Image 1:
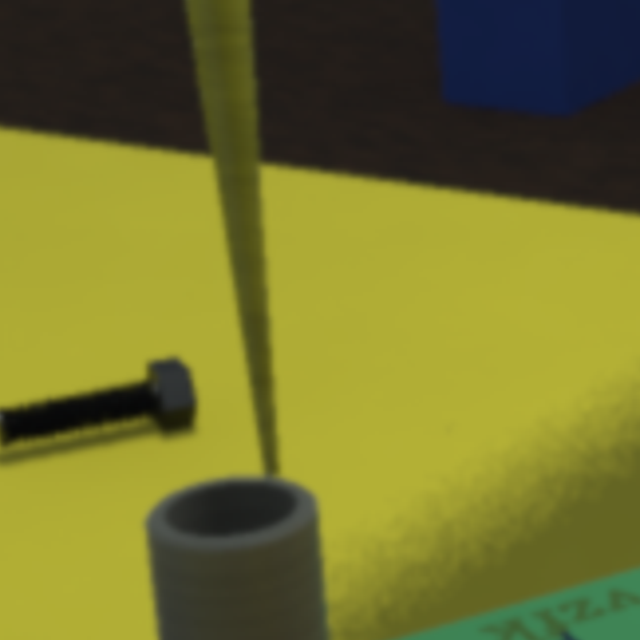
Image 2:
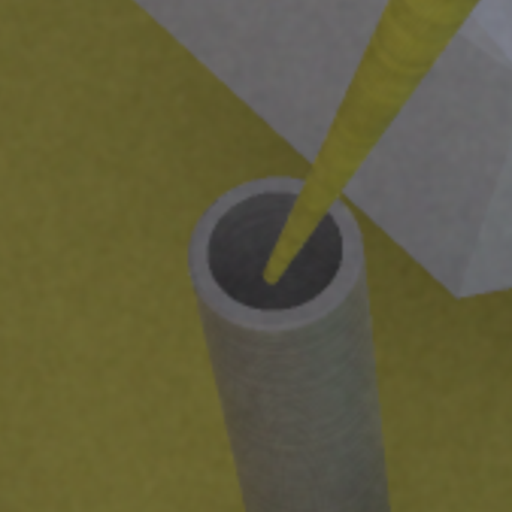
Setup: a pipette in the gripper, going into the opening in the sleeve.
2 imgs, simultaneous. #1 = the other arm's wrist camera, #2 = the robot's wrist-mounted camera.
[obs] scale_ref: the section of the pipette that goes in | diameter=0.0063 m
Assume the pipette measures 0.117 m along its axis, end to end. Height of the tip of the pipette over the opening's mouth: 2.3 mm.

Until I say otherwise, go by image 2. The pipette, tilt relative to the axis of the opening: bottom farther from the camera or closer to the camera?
Farther
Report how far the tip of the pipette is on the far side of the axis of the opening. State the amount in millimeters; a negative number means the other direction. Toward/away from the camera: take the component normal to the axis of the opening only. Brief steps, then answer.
Image 2: bottom at (270, 275), opening at (275, 250)
Image 1: bottom at (272, 475), opening at (231, 508)
Let g be the gap along the axis, d the offset away from image 2's camera, and s the offset to the right in image 2
s ≈ -0.7 mm
In image 2 it looks -1.8 mm out along the axis: 0.49 g + 0.87 d = -1.8
In image 1 it looks 2.2 mm out along the axis: 0.91 g - 0.12 d + 0.39 s = 2.2
Solving: g = 2.3 mm, d = -3.4 mm
So: -3.4
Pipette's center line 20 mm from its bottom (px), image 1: (244, 229)
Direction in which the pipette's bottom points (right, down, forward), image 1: [0.11, 0.99, 0.01]
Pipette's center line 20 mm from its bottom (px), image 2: (343, 151)
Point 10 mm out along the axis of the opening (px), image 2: (264, 185)
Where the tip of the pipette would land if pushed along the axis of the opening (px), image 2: (273, 289)
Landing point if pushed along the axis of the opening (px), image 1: (274, 501)
